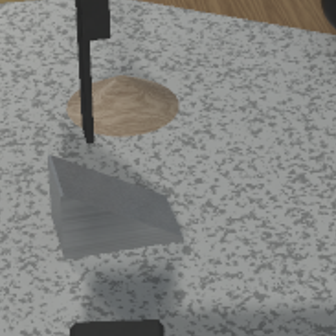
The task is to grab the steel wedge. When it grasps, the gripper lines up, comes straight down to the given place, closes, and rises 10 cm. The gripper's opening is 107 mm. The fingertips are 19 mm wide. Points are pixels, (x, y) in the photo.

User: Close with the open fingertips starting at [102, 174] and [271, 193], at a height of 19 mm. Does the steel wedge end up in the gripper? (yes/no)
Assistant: no
